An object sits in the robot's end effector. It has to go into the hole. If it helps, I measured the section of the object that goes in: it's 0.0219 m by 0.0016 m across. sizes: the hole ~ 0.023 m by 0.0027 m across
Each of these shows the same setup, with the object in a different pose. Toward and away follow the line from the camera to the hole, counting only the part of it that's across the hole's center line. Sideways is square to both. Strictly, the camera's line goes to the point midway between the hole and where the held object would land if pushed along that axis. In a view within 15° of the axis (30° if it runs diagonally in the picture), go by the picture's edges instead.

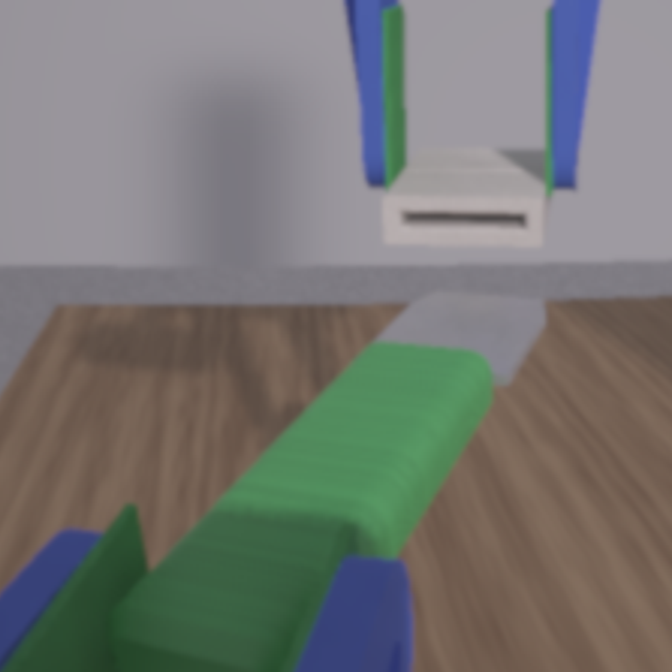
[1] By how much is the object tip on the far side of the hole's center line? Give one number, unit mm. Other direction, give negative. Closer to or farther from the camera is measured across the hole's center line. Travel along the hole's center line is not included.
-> 3

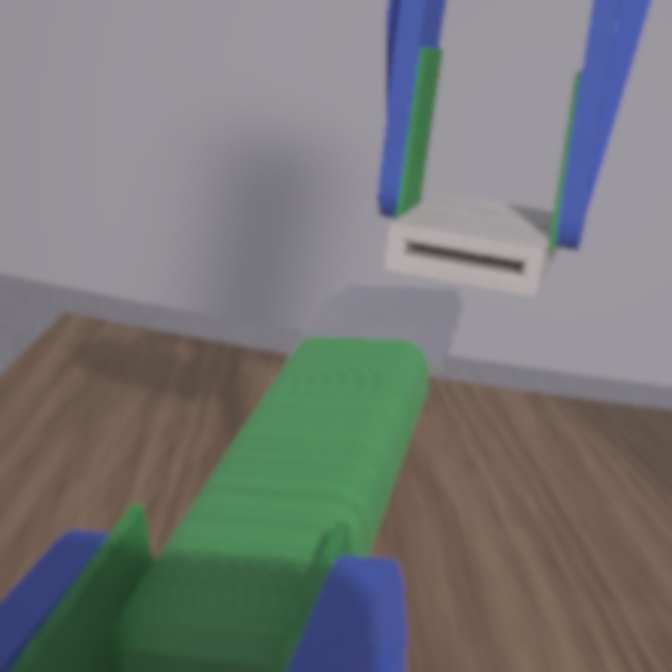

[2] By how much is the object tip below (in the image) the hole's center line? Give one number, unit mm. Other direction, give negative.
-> -1

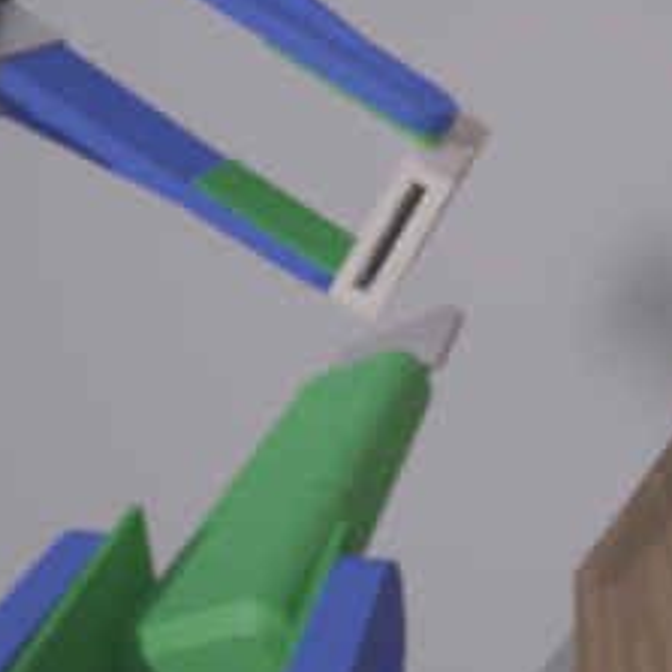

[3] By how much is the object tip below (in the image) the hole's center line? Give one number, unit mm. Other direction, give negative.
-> 12

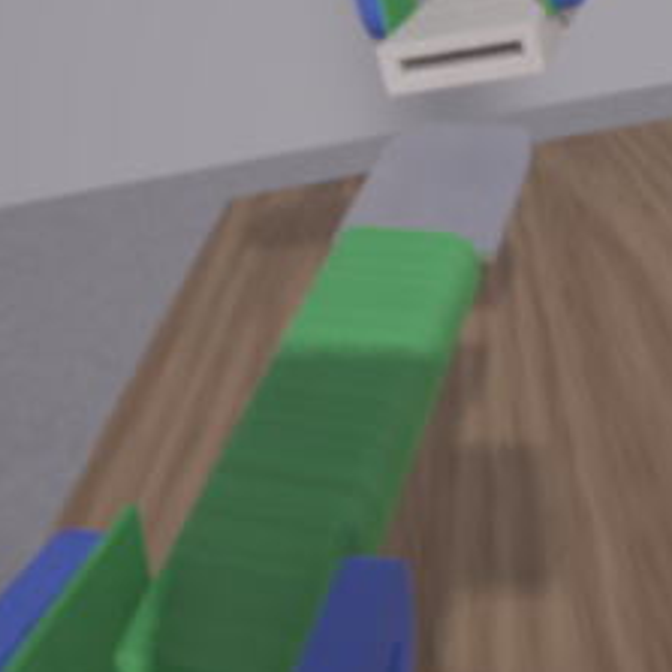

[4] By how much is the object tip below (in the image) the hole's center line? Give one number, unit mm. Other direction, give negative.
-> 1

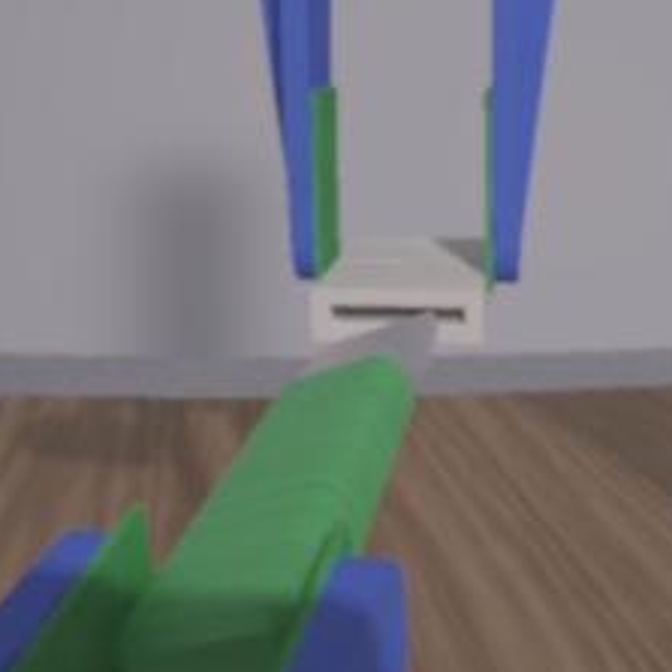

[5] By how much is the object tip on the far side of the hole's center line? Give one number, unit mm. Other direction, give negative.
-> 2

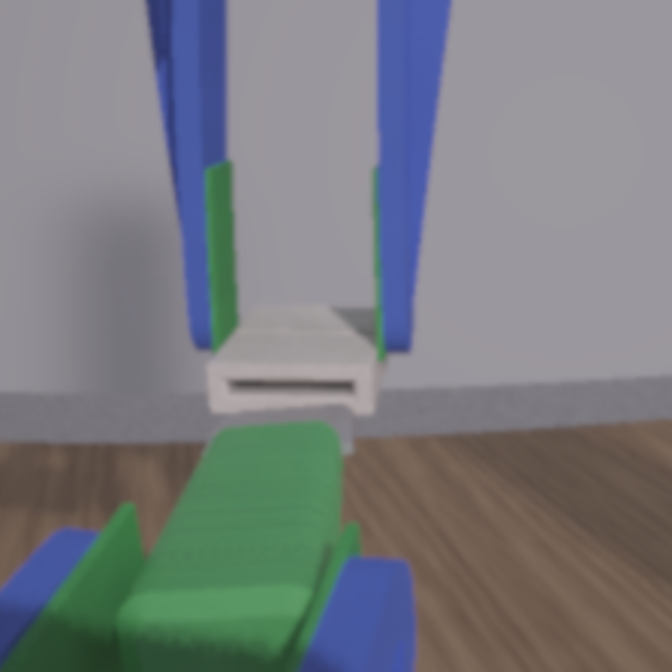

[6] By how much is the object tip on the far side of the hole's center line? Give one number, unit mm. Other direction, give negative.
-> 1

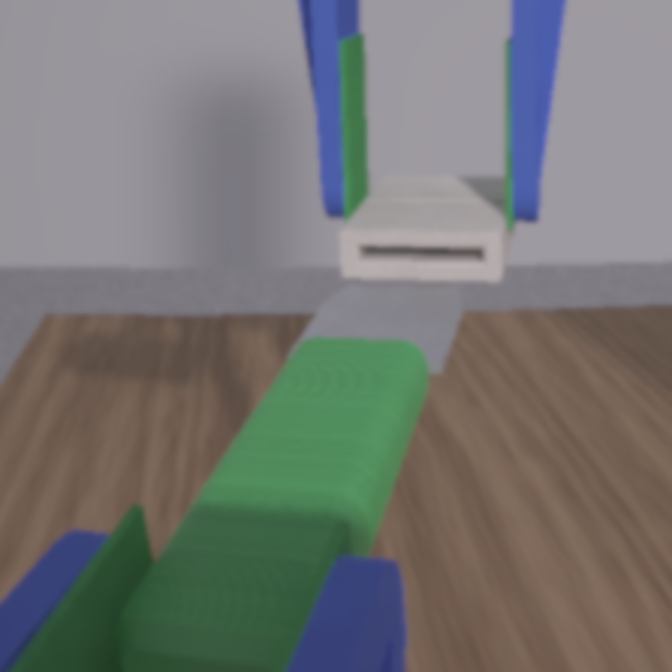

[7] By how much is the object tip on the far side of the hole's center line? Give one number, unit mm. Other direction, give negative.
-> 0

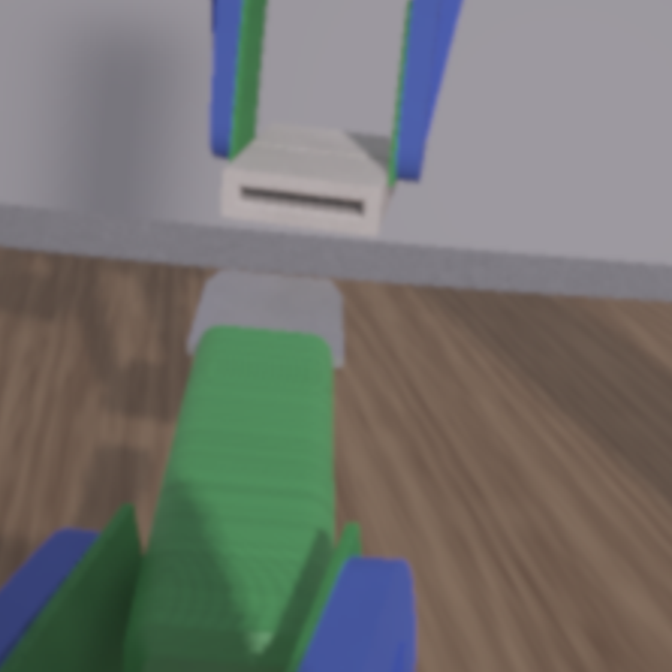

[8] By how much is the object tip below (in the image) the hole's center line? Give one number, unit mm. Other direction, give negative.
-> 7
